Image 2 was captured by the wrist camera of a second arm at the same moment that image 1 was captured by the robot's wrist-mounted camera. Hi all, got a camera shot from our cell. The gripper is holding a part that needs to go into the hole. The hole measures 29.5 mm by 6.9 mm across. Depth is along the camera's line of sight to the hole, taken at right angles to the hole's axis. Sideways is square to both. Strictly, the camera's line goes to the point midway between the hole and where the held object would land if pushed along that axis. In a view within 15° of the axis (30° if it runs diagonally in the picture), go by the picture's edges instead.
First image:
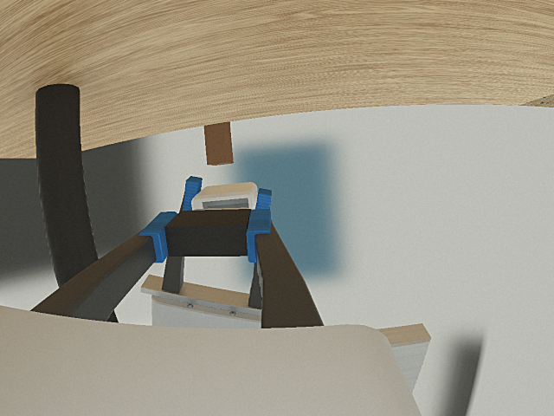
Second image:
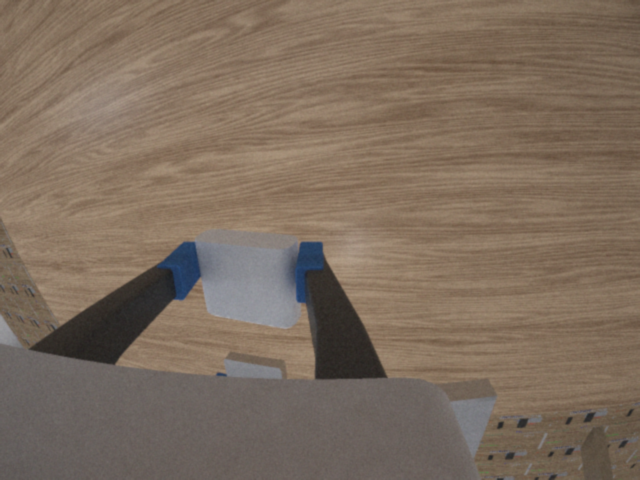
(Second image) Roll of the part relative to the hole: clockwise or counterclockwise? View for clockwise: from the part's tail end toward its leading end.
clockwise
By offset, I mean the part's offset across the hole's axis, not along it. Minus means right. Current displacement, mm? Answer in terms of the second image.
1 mm
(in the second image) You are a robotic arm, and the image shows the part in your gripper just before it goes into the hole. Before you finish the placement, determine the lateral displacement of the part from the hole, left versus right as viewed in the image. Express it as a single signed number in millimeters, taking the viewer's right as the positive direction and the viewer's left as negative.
-1 mm
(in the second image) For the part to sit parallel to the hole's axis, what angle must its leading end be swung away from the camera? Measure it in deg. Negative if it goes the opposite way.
-0.8
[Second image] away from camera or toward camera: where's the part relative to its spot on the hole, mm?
away from camera, 3 mm
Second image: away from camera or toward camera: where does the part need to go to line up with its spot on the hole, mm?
toward camera, 3 mm
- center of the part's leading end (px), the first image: [221, 213]
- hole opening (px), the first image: [225, 205]
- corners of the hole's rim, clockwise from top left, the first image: [202, 202], [248, 197], [249, 208], [203, 212]
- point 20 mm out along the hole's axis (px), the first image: [220, 213]
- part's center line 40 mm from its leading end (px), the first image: [206, 240]
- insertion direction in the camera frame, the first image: [-0.01, -0.26, 0.97]
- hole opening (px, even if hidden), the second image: [249, 314]
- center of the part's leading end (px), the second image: [253, 359]
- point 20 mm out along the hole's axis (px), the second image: [254, 351]
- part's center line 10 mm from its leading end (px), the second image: [256, 375]
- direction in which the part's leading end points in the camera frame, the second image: [-0.03, -0.93, -0.37]
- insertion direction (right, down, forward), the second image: [-0.02, -0.93, -0.38]
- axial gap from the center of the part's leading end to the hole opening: 27 mm
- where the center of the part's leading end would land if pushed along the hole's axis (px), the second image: [246, 311]
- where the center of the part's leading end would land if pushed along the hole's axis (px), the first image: [228, 202]
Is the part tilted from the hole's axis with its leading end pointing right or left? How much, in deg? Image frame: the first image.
0.0 deg
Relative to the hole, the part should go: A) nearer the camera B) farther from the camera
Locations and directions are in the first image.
B
